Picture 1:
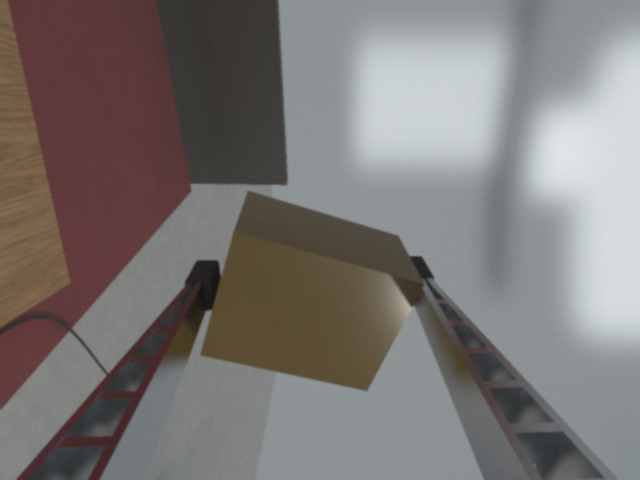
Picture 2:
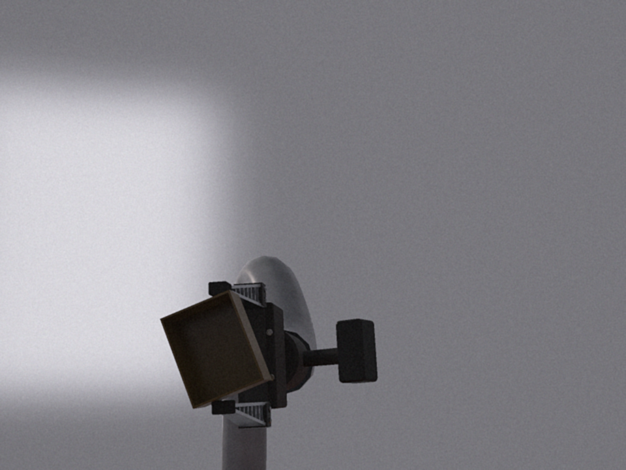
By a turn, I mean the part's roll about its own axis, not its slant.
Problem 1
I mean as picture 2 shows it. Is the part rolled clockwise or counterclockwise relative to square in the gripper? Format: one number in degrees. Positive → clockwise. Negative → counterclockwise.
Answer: -19
